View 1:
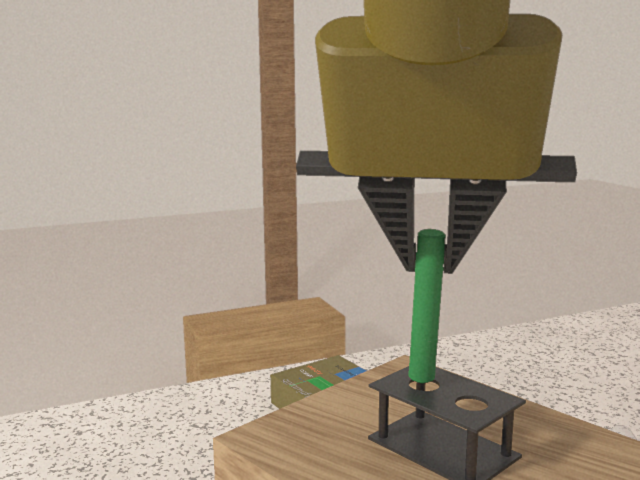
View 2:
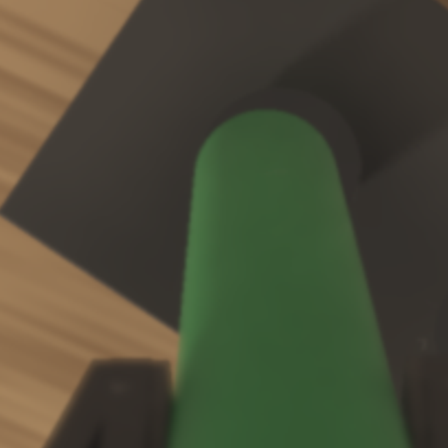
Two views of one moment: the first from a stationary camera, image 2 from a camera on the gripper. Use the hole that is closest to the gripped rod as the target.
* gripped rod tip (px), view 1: [421, 377]
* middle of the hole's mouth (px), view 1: [424, 383]
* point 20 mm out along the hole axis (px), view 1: [425, 346]
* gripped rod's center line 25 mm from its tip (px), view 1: [424, 331]
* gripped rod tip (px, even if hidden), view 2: [265, 176]
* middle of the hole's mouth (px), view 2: [280, 168]
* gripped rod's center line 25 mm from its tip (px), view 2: [272, 260]
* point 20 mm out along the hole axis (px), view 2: [278, 213]
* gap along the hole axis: 3 mm
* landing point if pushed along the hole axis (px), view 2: [266, 170]
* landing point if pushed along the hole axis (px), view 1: [421, 383]

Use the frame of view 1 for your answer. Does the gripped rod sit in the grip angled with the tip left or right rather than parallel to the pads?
left

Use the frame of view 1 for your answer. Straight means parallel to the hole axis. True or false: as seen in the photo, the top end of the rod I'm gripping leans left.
False

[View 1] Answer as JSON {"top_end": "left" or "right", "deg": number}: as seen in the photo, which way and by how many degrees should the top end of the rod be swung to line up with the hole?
{"top_end": "left", "deg": 2}

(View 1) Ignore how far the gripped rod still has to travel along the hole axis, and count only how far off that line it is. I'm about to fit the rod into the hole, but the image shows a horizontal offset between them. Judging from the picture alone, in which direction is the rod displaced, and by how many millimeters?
Left, 1 mm.

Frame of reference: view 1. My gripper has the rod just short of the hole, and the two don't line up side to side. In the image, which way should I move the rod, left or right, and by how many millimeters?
Right, 1 mm

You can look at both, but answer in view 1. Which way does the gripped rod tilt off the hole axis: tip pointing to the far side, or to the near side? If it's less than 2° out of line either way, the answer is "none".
far side

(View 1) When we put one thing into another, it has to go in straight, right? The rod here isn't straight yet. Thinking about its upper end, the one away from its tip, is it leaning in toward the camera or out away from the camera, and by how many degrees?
In toward the camera, 4 degrees.
